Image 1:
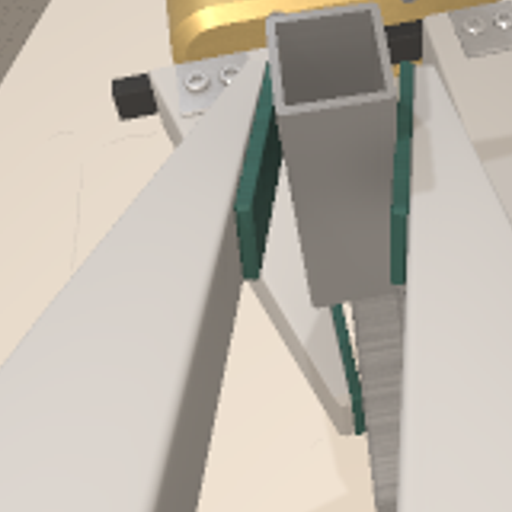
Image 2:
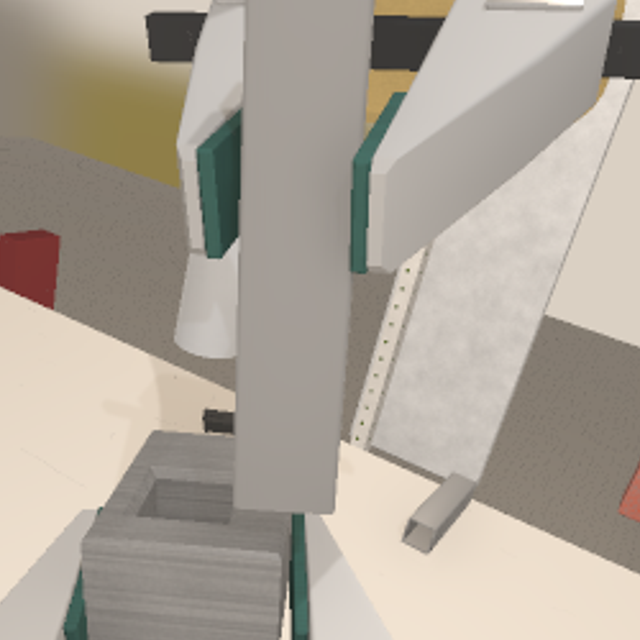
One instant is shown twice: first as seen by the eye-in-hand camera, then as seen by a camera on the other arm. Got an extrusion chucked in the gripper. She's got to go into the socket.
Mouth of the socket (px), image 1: (451, 322)
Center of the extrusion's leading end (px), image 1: (348, 260)
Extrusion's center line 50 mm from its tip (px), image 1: (335, 122)
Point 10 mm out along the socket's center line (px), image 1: (453, 303)
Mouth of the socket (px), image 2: (190, 493)
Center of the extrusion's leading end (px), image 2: (285, 488)
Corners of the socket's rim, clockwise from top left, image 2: (156, 470), (240, 477), (227, 519), (133, 511)
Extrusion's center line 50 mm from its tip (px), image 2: (303, 146)
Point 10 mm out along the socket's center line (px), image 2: (190, 440)
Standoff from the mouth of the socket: 0.84 cm
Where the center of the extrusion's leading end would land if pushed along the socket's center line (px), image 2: (283, 535)
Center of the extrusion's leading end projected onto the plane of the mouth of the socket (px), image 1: (350, 278)
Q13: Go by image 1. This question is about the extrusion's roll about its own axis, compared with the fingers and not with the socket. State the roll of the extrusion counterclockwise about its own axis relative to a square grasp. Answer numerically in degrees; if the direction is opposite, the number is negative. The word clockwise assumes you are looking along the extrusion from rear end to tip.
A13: 13
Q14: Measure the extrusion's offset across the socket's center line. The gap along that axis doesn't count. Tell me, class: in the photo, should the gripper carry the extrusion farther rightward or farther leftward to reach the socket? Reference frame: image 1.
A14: It should carry it farther rightward.
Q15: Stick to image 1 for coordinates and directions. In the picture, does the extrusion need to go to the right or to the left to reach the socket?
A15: It needs to go to the right.
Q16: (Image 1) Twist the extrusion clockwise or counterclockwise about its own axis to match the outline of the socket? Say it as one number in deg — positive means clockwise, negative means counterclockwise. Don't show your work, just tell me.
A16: 2
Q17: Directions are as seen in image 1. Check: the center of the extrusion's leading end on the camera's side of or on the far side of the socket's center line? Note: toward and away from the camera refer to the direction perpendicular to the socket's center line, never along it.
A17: Far side
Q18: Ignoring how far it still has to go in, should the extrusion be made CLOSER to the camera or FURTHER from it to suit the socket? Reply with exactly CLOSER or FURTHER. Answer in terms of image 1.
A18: CLOSER
